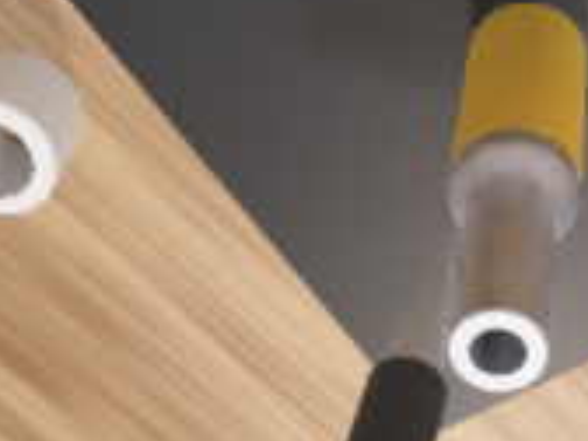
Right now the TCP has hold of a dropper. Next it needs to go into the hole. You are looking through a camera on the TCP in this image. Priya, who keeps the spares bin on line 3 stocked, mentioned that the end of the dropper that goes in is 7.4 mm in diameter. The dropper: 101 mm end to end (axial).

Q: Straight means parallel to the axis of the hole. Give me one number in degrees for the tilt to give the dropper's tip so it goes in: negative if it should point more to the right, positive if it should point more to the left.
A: +4°
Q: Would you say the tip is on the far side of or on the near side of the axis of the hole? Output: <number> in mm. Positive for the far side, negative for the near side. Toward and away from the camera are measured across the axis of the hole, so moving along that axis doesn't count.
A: -19.2
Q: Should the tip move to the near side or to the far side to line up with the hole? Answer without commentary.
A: Far side
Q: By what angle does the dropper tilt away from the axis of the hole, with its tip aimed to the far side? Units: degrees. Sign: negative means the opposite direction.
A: 1
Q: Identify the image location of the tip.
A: (452, 233)
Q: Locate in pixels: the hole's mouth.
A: (498, 352)
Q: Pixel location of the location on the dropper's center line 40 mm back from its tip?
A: (397, 422)
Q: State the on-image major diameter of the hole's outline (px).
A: 61 px
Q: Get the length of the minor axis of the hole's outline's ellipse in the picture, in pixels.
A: 48 px
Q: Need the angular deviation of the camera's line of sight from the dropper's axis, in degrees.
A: 32°
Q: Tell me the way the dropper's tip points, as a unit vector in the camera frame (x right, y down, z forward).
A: [0.12, -0.57, 0.81]
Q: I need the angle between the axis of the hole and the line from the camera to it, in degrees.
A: 37°
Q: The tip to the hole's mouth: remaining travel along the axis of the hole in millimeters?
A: 1.7 mm
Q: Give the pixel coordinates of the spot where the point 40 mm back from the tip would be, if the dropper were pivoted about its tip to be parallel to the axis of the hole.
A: (422, 431)
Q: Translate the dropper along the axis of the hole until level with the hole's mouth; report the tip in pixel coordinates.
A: (453, 226)
